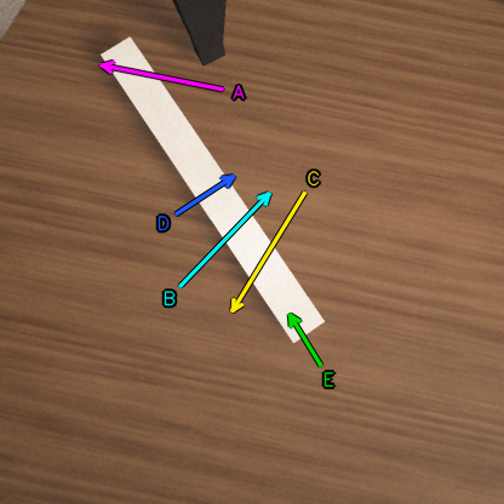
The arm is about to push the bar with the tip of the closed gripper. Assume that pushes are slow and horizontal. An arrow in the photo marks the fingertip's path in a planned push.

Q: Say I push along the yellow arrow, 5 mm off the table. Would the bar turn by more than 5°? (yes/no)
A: yes
